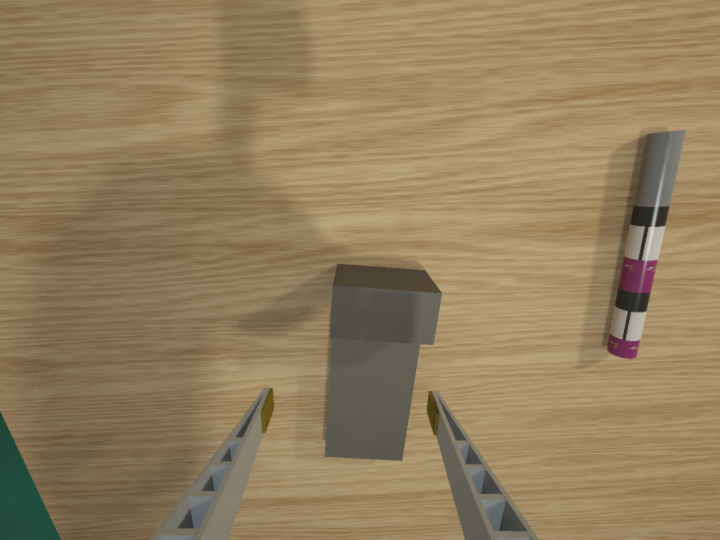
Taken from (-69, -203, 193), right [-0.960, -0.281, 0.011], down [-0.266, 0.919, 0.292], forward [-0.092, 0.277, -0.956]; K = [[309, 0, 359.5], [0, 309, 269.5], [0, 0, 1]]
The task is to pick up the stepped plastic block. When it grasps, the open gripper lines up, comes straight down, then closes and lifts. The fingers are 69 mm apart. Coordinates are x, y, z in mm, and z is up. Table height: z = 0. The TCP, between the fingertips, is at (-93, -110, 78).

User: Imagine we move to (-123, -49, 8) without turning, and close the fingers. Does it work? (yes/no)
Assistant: yes

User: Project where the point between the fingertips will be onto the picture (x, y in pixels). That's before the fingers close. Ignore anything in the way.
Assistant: (368, 408)

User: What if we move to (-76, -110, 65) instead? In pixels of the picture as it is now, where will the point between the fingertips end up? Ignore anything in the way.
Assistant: (318, 372)

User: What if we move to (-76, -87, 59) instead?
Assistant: (307, 402)

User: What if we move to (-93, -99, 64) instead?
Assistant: (345, 397)

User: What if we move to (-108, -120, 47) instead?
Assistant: (383, 350)

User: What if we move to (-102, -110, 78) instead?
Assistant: (370, 403)

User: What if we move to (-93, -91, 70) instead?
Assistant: (341, 418)

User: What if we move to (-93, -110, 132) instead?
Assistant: (347, 532)
